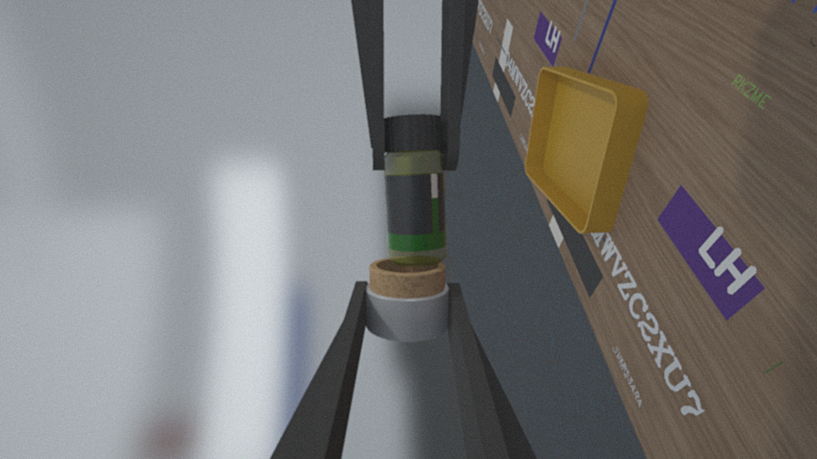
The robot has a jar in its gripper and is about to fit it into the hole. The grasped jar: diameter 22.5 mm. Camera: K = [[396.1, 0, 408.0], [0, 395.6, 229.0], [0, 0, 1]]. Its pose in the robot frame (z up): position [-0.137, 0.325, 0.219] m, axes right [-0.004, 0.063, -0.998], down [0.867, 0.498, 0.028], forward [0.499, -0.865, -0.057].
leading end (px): (417, 261)
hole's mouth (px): (407, 264)
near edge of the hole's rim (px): (406, 272)
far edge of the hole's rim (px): (407, 257)
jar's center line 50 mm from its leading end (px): (412, 129)
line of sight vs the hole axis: 76 deg
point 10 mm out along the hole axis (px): (407, 238)
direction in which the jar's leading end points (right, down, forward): [0.04, 0.99, 0.16]

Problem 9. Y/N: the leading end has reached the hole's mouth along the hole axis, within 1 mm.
yes
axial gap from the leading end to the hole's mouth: 0.6 mm
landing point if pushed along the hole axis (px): (417, 262)
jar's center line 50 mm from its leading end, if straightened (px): (418, 129)

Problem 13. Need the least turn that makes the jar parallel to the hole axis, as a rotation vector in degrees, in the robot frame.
[1, -3, 0]

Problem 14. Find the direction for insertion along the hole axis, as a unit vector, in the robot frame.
[0.93, 0.36, 0.02]

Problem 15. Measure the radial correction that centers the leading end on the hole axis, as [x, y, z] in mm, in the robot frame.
[-1.2, 2.9, 4.2]

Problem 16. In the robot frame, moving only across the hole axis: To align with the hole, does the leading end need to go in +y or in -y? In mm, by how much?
+y, 2.9 mm

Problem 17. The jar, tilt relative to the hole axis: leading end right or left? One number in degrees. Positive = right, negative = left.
3
